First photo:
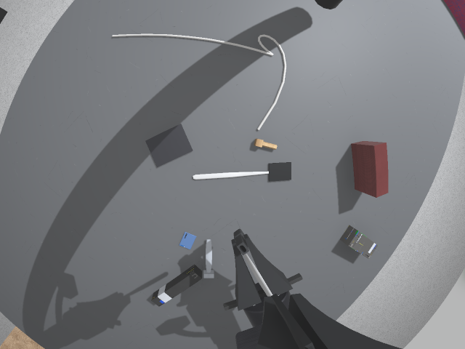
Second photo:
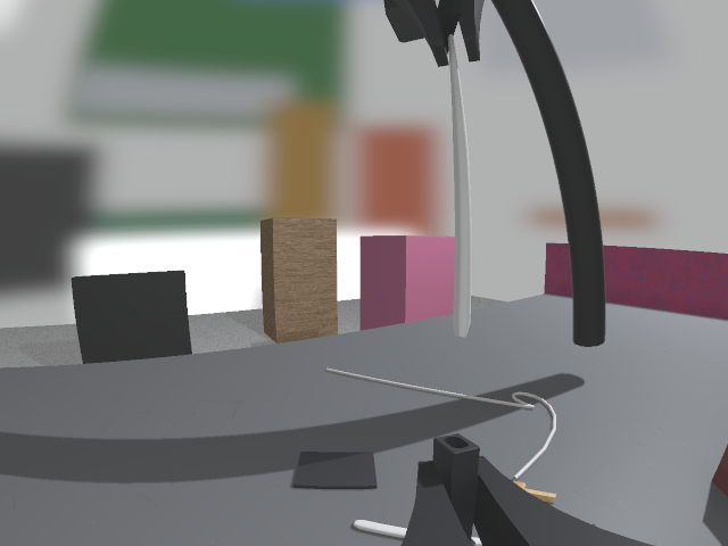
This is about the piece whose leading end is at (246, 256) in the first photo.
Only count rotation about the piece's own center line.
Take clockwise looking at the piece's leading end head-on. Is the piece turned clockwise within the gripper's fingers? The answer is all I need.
Yes
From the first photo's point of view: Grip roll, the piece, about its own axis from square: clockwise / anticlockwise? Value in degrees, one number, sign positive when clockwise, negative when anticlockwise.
-24
